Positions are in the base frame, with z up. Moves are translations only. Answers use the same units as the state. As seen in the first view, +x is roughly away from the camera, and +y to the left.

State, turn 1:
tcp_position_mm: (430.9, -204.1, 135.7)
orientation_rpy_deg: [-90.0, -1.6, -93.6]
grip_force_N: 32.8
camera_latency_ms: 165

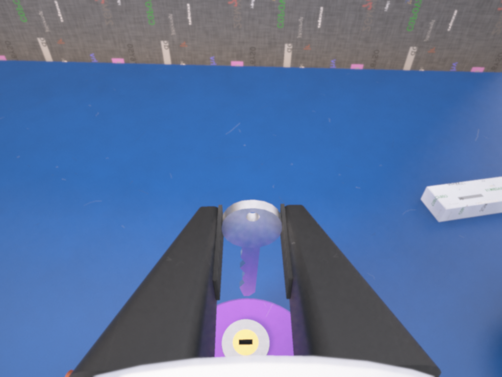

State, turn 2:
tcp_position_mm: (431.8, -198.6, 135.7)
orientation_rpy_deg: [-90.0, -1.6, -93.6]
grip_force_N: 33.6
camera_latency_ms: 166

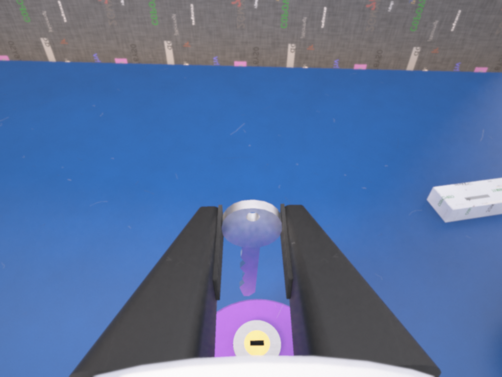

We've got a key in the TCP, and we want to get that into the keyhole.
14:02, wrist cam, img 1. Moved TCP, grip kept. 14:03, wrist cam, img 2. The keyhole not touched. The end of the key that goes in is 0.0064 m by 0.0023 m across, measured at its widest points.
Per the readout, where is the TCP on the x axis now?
431.8
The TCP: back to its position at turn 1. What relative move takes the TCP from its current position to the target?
(-0.9, -5.5, 0.0)
